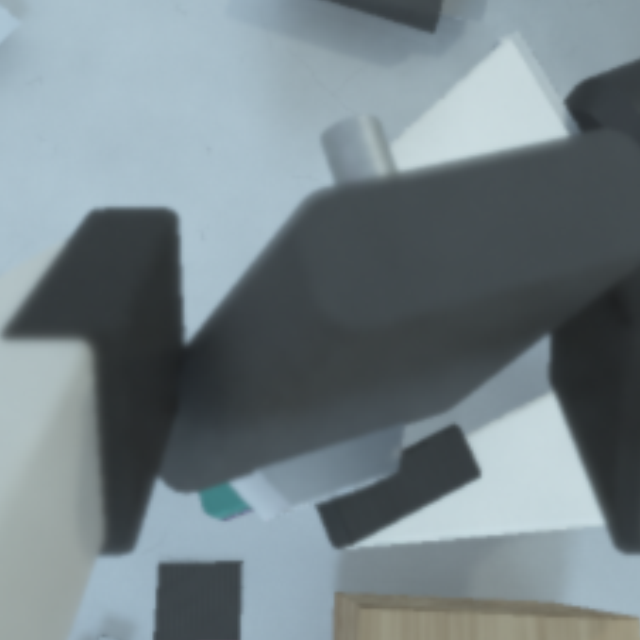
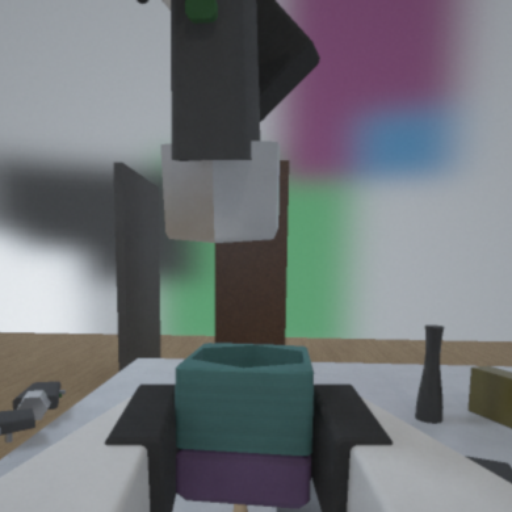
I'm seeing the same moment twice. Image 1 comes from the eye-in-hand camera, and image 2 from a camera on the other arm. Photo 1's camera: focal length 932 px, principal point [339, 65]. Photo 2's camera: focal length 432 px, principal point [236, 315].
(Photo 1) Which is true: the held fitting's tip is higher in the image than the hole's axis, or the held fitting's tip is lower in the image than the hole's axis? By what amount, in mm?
4.9 mm lower
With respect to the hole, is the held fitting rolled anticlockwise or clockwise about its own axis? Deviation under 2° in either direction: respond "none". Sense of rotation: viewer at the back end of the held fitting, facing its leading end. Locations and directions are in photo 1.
none
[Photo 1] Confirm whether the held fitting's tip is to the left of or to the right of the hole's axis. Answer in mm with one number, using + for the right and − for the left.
1.7
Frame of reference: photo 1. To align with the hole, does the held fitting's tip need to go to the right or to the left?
Left
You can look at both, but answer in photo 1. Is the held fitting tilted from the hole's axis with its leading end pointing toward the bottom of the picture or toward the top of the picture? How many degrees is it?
4° down
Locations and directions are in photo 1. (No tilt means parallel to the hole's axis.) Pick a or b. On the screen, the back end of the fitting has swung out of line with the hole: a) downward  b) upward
b
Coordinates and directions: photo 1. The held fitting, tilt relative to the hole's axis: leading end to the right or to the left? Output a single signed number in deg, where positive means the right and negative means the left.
-11
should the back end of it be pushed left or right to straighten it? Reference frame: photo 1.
left
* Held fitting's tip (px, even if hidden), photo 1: [286, 416]
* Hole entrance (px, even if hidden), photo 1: [275, 401]
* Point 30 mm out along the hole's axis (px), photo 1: [272, 366]
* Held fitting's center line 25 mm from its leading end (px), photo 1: [335, 370]
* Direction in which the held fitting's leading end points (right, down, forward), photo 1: [-0.24, 0.50, 0.83]
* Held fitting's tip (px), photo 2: [225, 235]
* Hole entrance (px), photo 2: [249, 354]
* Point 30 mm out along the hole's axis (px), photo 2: [252, 202]
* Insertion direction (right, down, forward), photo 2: [-0.01, 1.00, 0.09]
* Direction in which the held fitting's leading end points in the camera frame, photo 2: [0.01, 0.96, 0.29]
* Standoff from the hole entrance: 23.7 mm
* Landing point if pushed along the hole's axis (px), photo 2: [223, 354]
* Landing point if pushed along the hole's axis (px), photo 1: [286, 437]
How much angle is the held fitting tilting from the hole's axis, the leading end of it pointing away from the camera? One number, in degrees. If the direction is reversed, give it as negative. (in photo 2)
12
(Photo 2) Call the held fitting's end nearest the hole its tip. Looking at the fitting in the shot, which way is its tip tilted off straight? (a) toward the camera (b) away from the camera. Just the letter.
b
